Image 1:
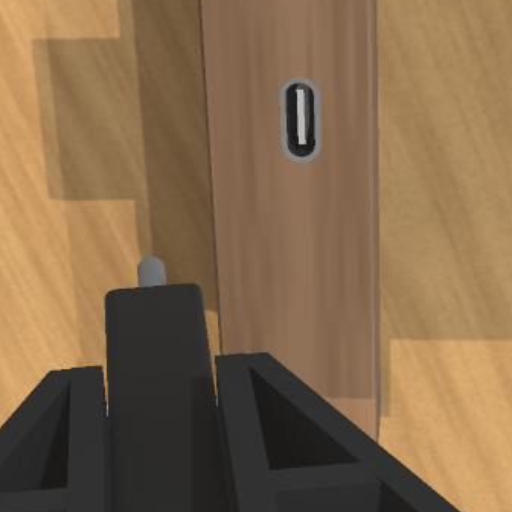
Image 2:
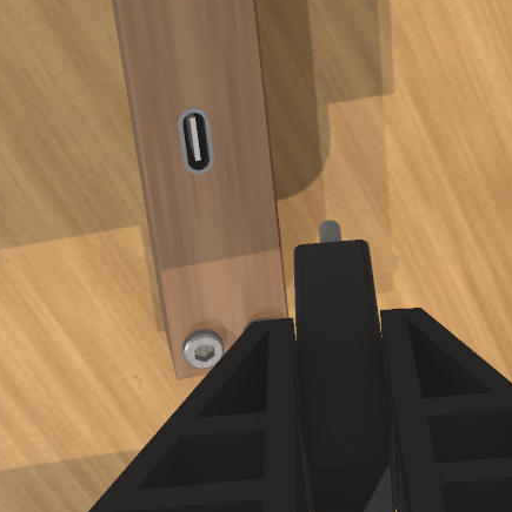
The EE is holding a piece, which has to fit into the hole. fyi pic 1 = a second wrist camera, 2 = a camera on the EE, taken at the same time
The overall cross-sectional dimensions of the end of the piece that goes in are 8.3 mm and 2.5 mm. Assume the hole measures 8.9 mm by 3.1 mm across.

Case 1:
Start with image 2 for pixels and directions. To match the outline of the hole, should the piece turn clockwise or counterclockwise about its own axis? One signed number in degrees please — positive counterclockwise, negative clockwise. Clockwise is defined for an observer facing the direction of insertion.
0
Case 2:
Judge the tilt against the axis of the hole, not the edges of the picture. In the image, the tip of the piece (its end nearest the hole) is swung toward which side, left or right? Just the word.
right
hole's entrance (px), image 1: (300, 120)
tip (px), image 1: (153, 295)
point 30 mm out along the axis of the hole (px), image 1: (275, 246)
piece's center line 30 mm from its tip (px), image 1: (169, 489)
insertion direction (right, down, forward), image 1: [0.14, -0.48, 0.87]
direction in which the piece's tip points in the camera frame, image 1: [-0.06, -0.48, 0.88]
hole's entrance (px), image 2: (196, 141)
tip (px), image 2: (331, 250)
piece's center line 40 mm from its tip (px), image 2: (349, 462)
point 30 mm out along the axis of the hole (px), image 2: (232, 236)
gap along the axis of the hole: 39 mm
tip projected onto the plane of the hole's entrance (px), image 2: (267, 126)
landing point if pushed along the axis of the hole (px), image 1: (207, 125)
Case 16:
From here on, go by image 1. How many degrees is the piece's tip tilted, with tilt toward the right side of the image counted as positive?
-11°
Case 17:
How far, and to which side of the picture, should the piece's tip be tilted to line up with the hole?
11° to the right
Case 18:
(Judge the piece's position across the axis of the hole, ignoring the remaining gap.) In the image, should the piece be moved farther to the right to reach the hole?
Yes
